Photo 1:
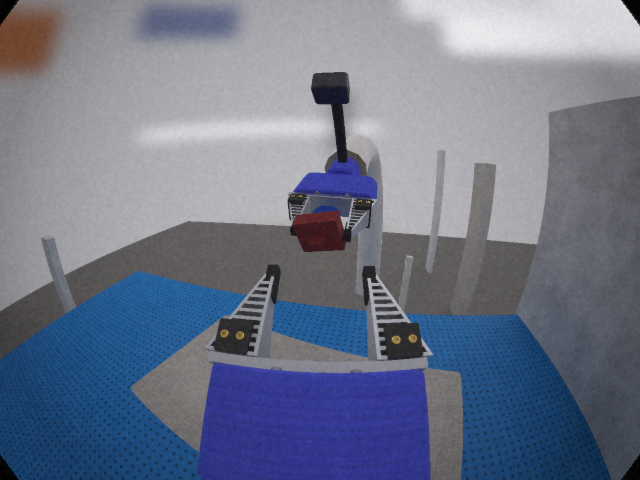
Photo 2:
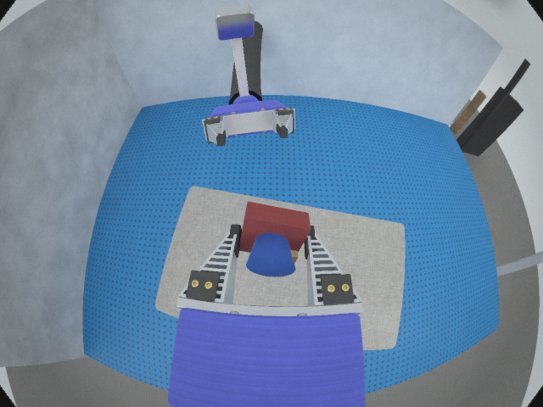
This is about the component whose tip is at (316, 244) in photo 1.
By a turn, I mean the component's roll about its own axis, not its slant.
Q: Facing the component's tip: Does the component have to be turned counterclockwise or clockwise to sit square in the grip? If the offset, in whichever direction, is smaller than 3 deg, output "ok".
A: clockwise
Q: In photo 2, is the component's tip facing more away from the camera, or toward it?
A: away
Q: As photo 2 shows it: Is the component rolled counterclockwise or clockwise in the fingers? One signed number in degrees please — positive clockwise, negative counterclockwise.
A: +14
